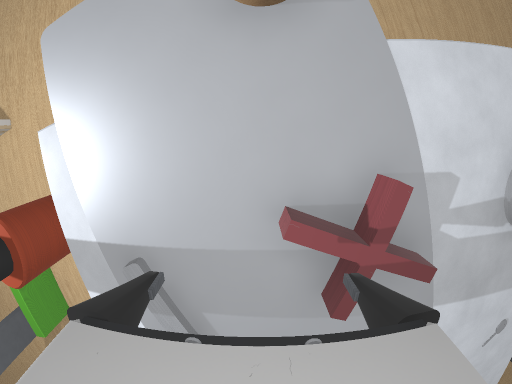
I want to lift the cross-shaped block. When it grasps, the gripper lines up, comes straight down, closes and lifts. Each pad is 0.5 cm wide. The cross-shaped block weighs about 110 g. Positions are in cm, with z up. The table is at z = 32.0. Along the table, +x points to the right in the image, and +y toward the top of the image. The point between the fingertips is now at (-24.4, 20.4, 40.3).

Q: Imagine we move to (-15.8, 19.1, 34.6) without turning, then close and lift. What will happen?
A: It's held firmly, and lifts cleanly.
